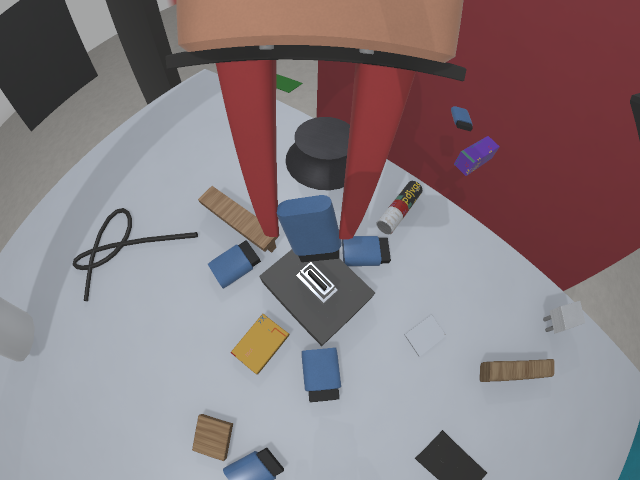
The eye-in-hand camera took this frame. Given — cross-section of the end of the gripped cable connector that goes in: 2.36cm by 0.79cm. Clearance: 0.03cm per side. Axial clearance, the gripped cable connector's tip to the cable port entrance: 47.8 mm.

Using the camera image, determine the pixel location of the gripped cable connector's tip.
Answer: (320, 255)

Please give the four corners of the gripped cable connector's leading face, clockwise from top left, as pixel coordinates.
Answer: (301, 252), (339, 248), (339, 258), (300, 262)

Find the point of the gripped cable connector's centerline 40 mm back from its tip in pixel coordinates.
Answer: (304, 208)

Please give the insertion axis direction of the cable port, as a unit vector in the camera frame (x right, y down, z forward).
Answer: [-0.03, 0.45, 0.89]

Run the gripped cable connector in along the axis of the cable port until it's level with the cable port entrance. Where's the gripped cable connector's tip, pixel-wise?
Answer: (318, 280)

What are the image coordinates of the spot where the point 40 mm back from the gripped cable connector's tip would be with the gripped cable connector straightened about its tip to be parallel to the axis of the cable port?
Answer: (322, 221)

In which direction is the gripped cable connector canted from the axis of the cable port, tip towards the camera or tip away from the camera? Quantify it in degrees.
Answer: Towards, 12°

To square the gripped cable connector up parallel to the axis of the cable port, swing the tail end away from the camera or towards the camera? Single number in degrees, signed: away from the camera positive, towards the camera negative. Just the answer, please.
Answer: -12

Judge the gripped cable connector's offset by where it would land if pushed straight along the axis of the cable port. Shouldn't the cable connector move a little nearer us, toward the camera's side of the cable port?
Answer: No

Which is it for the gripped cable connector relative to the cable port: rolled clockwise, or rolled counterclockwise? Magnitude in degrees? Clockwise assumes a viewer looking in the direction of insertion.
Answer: Counterclockwise, 46°

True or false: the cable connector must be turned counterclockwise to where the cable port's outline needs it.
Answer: False

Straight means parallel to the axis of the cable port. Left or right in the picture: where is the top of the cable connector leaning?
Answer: Left
